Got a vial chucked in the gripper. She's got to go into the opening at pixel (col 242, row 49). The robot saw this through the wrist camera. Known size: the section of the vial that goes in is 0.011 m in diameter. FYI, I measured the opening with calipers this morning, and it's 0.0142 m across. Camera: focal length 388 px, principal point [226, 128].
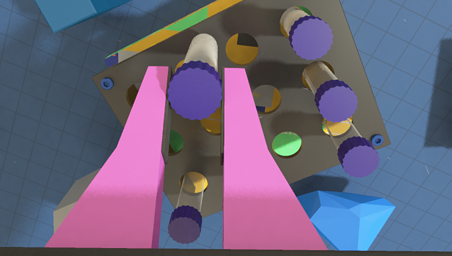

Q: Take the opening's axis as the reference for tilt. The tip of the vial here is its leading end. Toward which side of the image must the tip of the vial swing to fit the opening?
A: Right
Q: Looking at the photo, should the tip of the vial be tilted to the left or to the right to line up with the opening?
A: To the right.
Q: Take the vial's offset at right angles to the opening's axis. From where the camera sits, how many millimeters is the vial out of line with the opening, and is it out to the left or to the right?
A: 15.6 mm, to the left
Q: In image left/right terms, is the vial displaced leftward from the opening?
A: Yes
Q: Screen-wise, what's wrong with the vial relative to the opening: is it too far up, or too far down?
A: It's too far up on the screen.
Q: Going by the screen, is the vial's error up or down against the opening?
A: The error is up on the screen.
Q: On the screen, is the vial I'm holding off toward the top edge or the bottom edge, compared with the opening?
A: top
